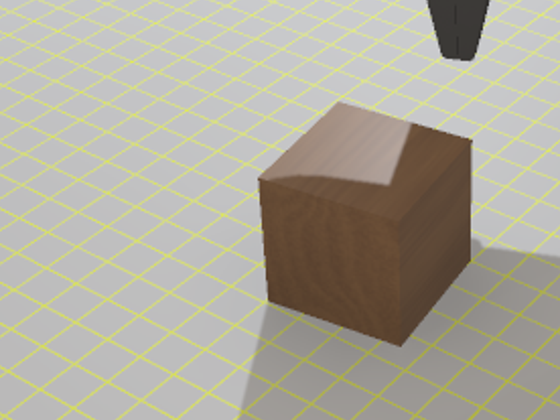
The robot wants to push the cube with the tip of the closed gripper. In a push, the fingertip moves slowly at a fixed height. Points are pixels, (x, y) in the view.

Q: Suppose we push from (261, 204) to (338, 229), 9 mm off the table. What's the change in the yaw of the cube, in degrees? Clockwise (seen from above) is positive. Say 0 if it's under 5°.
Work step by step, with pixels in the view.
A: In the view, it goes mostly right.
The center of mass is at (368, 221). Projected to the push's height, it's at (370, 256).
The push's line passes above the center of mass.
Pushing right, above the center of mass, turns it clockwise.
Answer: 6
